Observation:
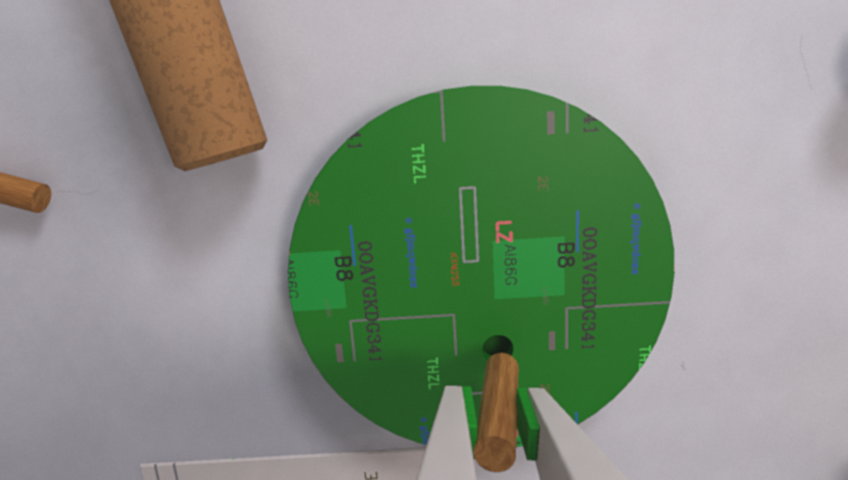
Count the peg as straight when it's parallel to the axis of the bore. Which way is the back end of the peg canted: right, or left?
It's canted left.
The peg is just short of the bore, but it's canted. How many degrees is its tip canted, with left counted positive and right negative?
-9.5°
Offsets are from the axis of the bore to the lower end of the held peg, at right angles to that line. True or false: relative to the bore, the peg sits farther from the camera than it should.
True
